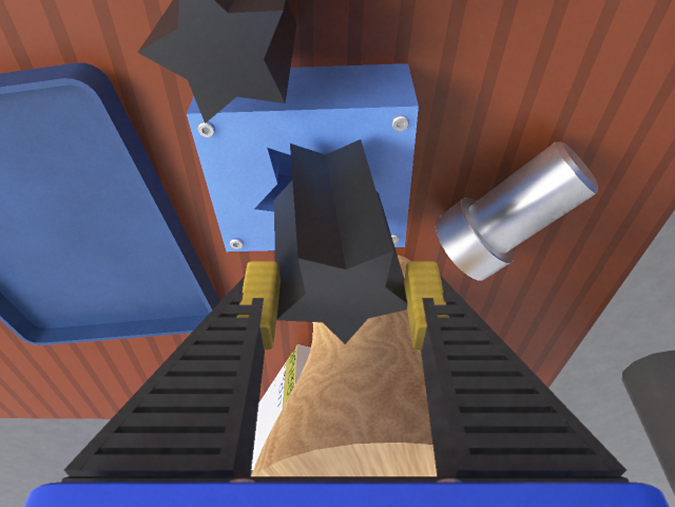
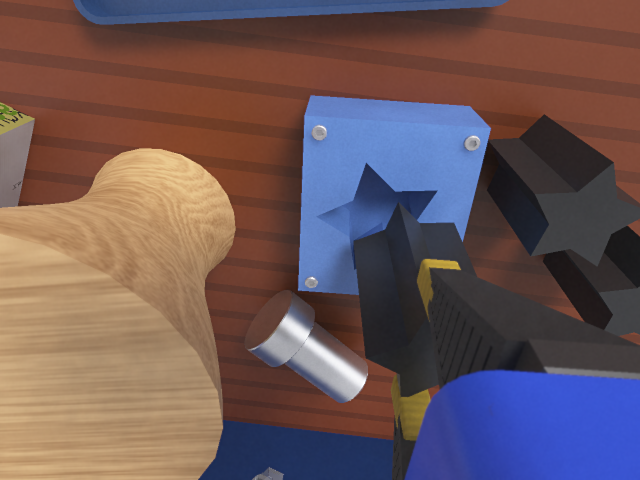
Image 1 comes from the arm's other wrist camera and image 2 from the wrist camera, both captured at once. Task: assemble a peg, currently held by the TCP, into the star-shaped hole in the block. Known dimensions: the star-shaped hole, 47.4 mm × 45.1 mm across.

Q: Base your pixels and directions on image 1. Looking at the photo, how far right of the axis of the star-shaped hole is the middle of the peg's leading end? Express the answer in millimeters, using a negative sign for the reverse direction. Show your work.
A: Leading end at (326,182), star-shaped hole at (313,191)
Gap along the axis ≈ 7.3 mm
Pushed straight in, it lands at (326,169)
Its miss has a component of 12.7 px right
Scale that way ≈ 2.71 px/mm
Offset = 12.7 / 2.71 = 4.7 mm
Final answer: 4.7
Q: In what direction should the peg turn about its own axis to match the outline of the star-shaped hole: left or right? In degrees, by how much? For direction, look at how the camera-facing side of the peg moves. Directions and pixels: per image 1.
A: 2° left
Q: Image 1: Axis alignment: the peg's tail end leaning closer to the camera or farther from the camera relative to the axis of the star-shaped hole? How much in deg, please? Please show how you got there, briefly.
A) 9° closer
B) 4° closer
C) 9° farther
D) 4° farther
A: If it were straight, the peg would be seen about 38° from end-on
It's seen about 34° from end-on
Its tail end leans 38 - 34 = 4° closer to the camera, so its leading end points farther from the camera
Final answer: B
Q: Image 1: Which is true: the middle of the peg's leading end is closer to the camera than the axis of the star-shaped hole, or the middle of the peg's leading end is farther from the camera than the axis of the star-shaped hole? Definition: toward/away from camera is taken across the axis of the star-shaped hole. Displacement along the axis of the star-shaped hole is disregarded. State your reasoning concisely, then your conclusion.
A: Image 1: leading end at (326,182), star-shaped hole at (313,191)
Image 2: leading end at (404,244), star-shaped hole at (379,221)
Let g be the gap along the axis, d the offset away from image 1's camera, and s the offset to the right in image 1
s ≈ 4.7 mm
In image 1 it looks -3.6 mm out along the axis: 0.63 g + 0.78 d - 0.02 s = -3.6
In image 2 it looks 8.4 mm across the axis (right is positive): -0.95 d - 0.32 s = 8.4
Solving: g = 7.3 mm, d = -10.4 mm
Final answer: closer
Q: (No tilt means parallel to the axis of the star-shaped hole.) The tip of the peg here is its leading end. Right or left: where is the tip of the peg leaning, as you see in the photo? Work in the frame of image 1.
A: left
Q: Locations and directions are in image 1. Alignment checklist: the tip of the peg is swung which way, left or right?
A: left
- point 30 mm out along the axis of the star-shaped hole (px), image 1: (310,248)
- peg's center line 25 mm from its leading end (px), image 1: (333,227)
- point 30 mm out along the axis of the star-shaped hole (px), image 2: (385,263)
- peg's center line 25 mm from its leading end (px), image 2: (416,289)
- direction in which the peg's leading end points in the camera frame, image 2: [0.00, -0.60, 0.80]
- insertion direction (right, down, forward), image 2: [0.05, -0.50, 0.86]
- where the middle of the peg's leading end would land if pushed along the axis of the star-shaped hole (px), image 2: (402,235)
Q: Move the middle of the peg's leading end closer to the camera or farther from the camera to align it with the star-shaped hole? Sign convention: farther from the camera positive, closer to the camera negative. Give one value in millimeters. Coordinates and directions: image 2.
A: -8.2
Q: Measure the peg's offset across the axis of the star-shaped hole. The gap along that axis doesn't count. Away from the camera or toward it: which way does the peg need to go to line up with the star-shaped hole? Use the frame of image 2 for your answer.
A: toward
